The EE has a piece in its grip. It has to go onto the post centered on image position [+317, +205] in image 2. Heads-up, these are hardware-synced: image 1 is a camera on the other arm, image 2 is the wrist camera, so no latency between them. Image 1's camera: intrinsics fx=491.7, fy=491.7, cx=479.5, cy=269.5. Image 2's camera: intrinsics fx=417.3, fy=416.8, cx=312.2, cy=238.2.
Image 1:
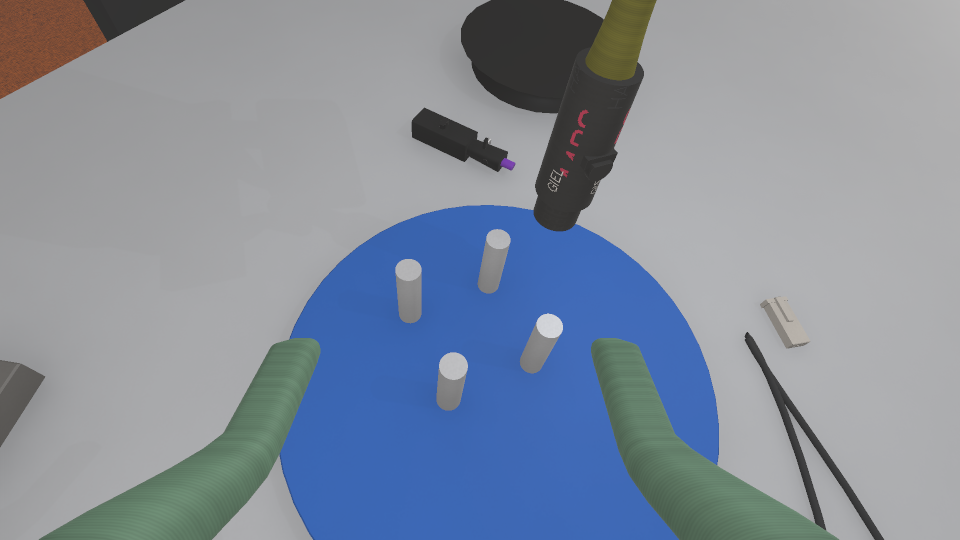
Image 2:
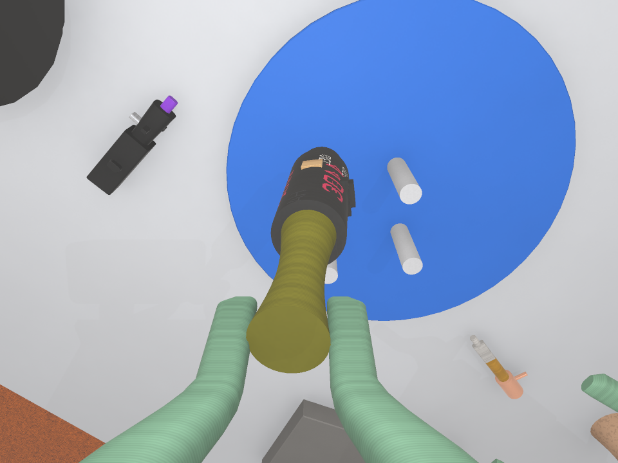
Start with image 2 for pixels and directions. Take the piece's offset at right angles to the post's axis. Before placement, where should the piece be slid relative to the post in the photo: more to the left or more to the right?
It should be slid more to the left.
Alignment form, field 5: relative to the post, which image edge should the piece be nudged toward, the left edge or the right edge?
Left edge
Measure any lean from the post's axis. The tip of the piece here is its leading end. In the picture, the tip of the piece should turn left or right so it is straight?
left
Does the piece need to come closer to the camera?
No.
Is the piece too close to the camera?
Yes.
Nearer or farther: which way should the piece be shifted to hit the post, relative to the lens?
Farther
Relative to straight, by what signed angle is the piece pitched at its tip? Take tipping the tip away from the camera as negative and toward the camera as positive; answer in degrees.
-4°
